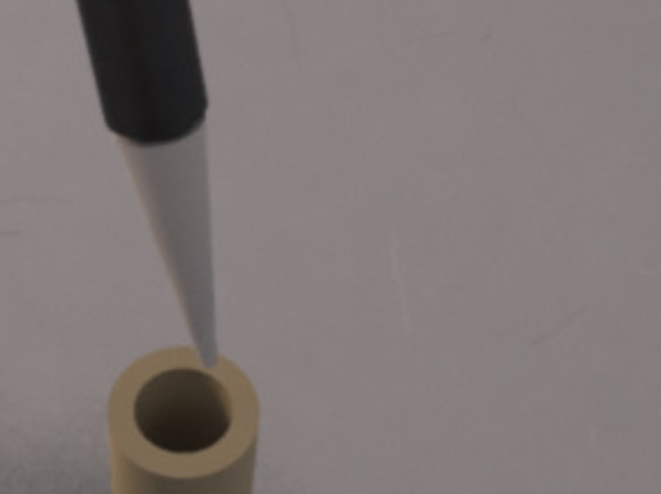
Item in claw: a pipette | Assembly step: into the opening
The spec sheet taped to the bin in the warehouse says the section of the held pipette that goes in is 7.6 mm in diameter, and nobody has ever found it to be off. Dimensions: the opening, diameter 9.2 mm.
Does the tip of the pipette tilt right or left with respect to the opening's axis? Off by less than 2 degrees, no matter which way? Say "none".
Right

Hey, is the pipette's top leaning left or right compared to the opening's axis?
Left

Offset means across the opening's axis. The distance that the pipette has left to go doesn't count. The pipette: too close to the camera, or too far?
Too far

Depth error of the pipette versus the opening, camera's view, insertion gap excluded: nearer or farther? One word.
farther

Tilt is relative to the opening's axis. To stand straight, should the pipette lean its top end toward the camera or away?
toward

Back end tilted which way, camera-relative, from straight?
Away from the camera.
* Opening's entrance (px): (183,410)
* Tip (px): (209,362)
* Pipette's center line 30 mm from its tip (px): (147,69)
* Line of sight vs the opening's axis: 31 degrees
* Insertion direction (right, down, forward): [-0.01, 0.60, 0.80]
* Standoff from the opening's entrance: 7 mm
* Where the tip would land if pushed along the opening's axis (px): (207,404)
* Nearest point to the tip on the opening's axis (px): (184,368)
